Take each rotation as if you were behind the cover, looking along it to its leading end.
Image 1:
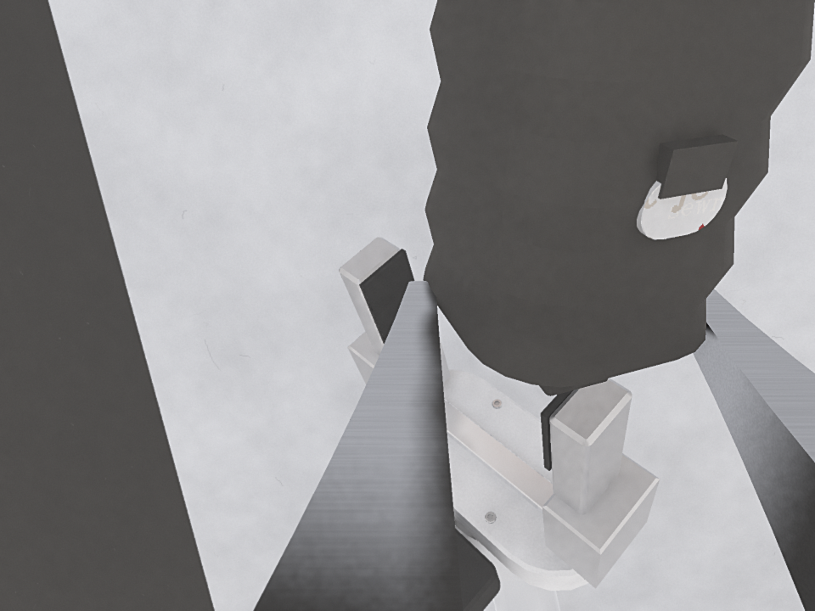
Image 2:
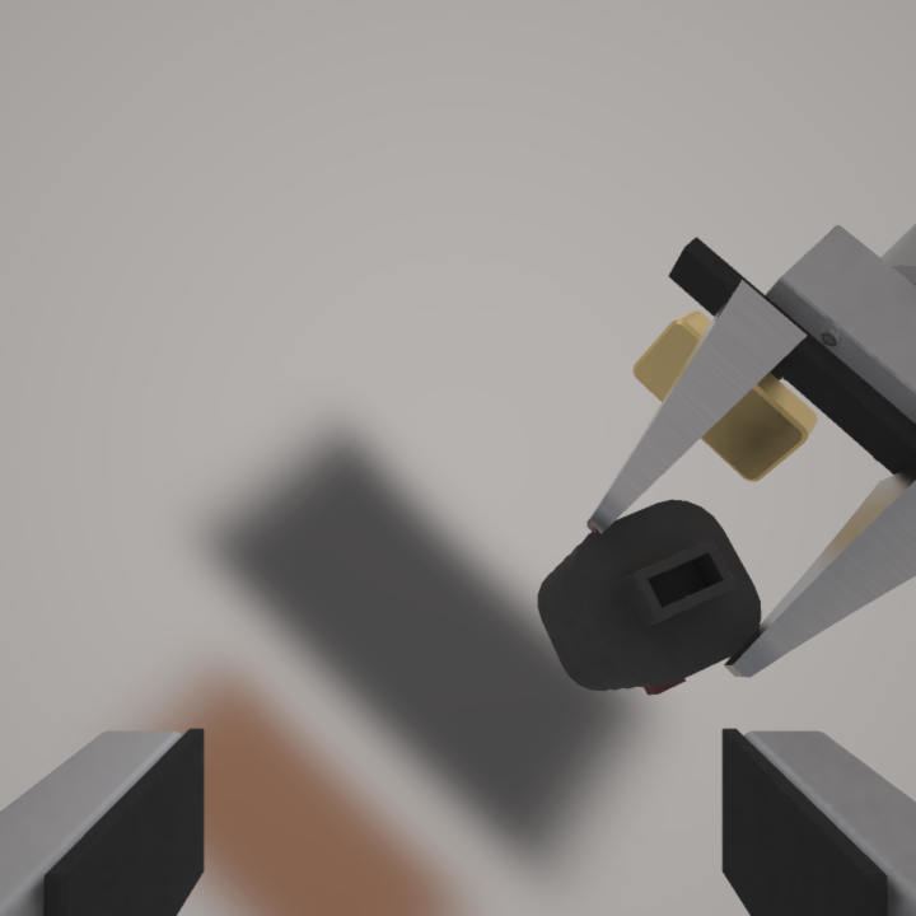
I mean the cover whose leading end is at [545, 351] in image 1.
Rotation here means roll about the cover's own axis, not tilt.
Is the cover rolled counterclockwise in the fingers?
yes
